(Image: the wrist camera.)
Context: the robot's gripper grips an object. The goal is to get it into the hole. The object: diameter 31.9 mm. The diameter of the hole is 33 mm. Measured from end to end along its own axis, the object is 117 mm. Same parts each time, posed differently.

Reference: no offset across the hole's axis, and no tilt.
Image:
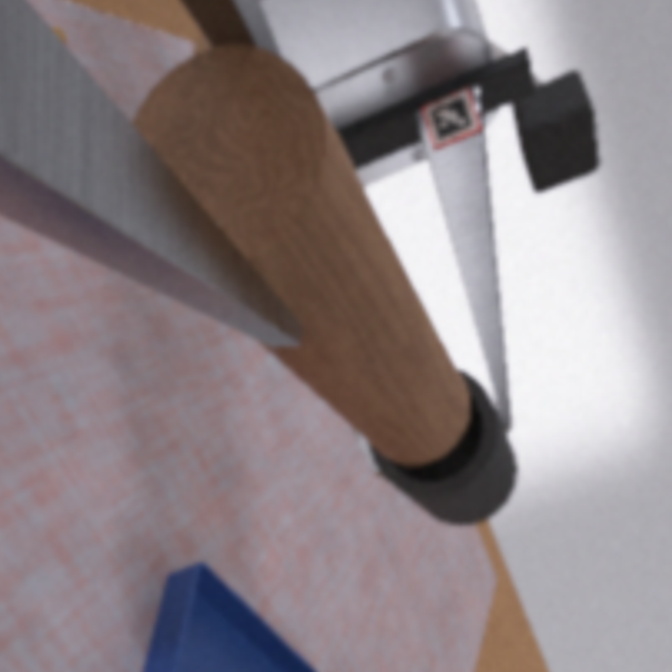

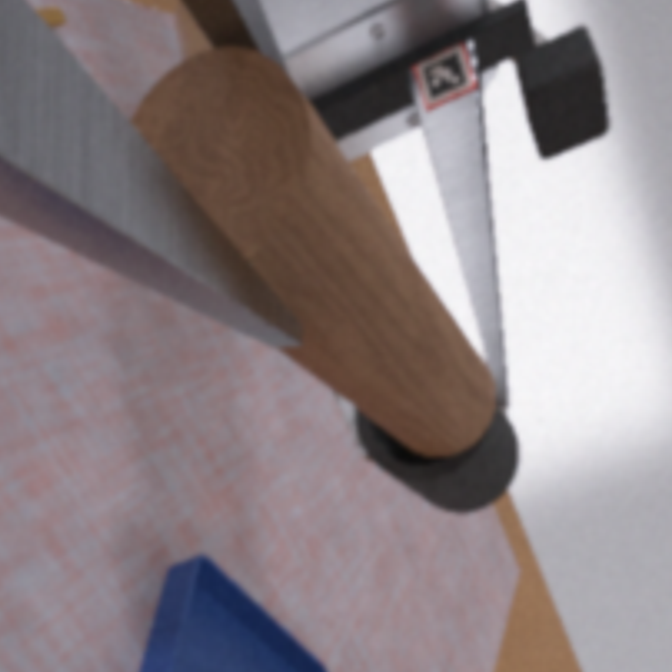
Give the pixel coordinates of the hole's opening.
(421, 409)

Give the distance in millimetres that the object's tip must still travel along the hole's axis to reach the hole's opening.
5.4 mm

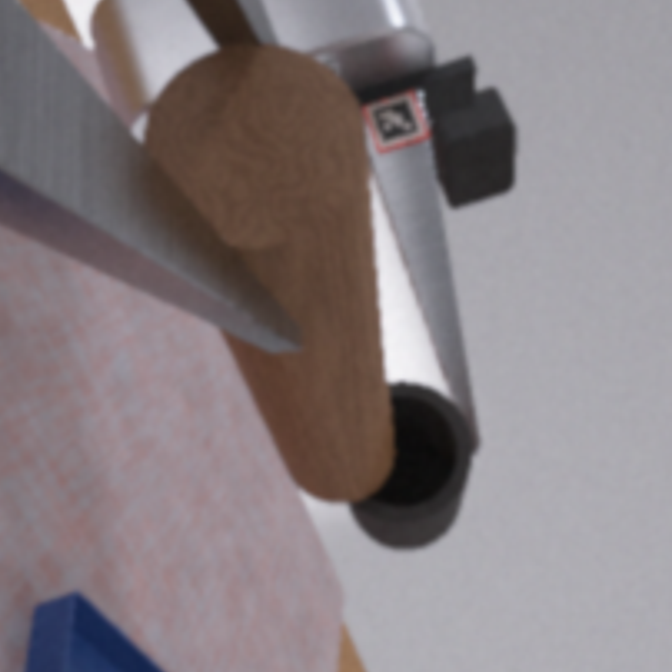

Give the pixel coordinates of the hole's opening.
(401, 451)

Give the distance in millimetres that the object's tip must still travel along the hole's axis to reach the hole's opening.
Can't tell exactly at this size: about 0 to 13 mm. A closer look would settle it.

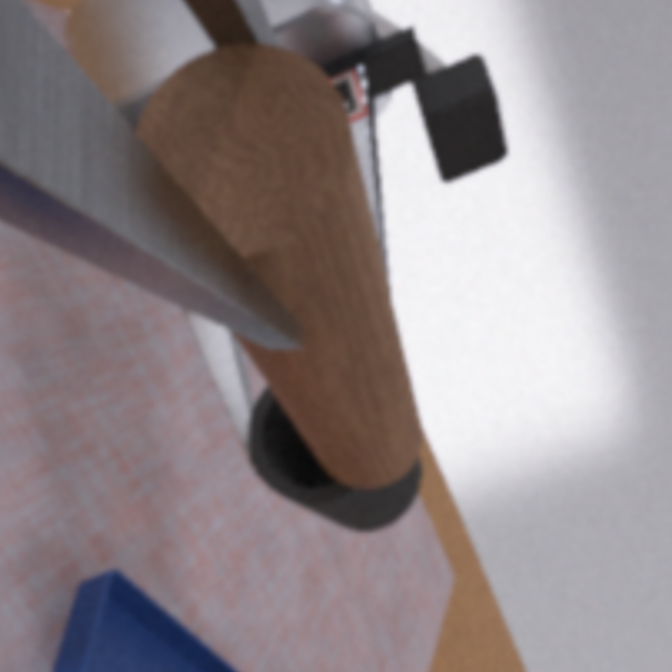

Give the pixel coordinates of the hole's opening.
(313, 432)

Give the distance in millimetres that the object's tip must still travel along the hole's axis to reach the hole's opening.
2.3 mm

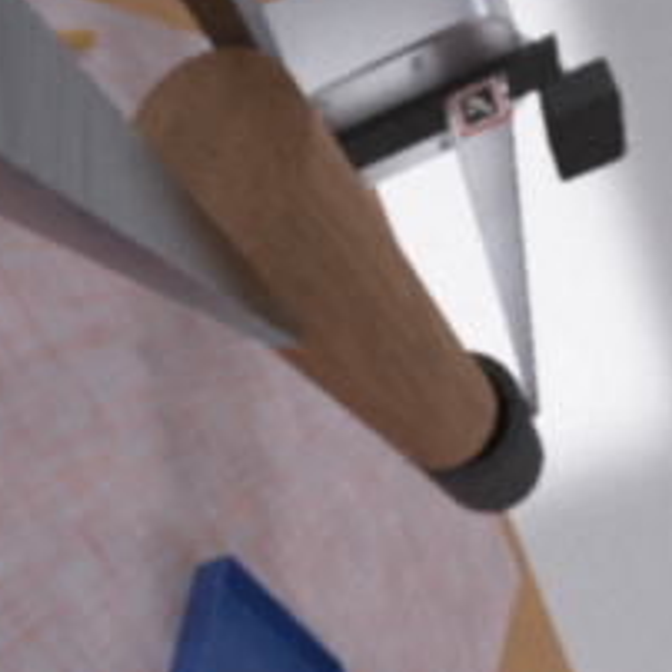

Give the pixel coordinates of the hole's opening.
(459, 415)

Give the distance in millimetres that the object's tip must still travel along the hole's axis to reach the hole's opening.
Can't tell exactly at this size: about 9 to 36 mm. A closer look would settle it.

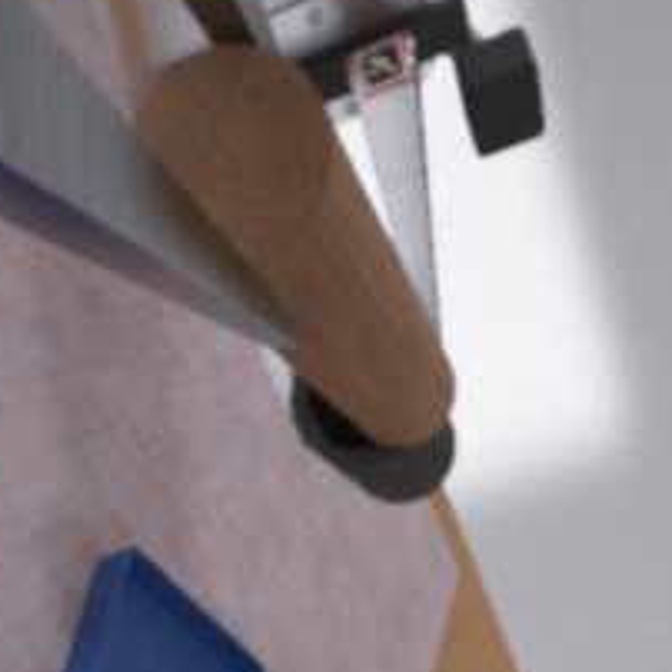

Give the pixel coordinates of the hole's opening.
(358, 395)

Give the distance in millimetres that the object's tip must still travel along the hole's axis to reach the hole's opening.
1.3 mm

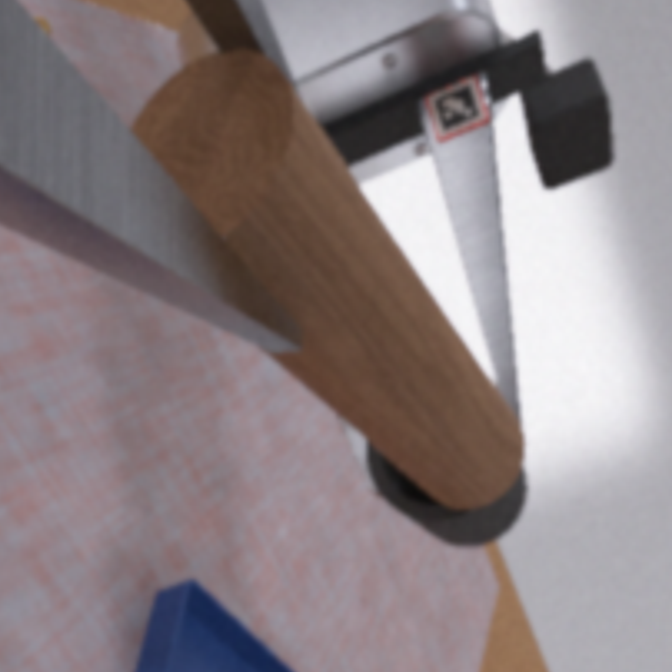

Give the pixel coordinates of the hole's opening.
(435, 447)

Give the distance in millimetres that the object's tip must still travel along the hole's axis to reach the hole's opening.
Can't tell exactly at this size: about 0 to 14 mm. A closer look would settle it.

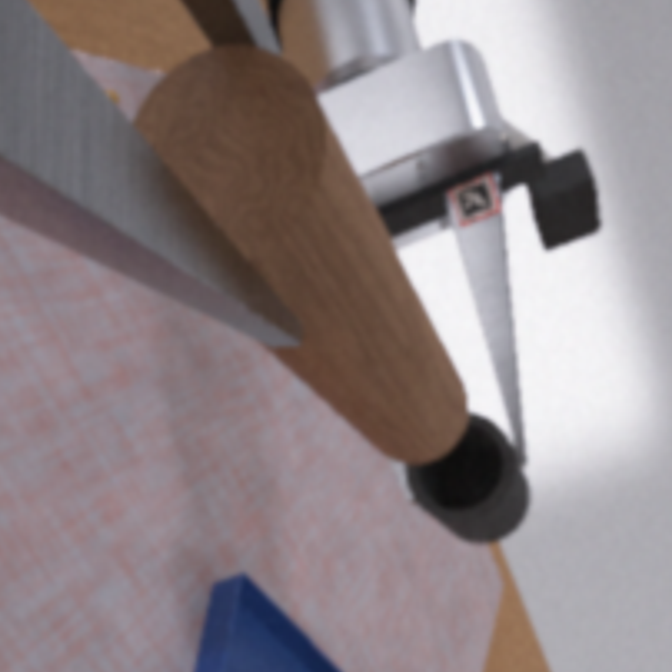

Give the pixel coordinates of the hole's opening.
(459, 466)

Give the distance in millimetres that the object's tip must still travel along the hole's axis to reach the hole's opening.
Can't tell exactly at this size: about 51 to 82 mm. A closer look would settle it.
